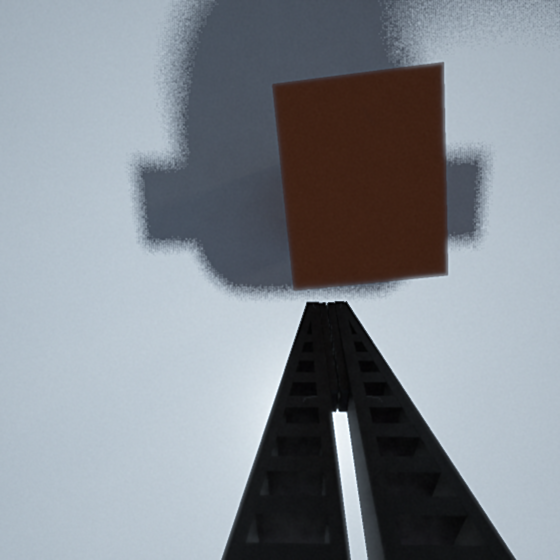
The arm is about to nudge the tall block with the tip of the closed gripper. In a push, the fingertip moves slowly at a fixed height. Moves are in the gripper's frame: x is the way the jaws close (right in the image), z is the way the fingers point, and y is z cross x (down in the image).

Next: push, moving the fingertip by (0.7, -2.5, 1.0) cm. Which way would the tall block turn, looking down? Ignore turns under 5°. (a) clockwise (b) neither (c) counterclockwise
c

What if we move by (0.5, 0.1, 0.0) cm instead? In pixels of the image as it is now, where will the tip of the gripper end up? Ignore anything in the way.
(341, 314)

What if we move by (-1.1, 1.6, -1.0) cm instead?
(292, 374)

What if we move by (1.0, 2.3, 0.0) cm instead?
(354, 365)

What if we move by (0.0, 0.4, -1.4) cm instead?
(329, 355)

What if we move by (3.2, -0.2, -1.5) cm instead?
(453, 336)
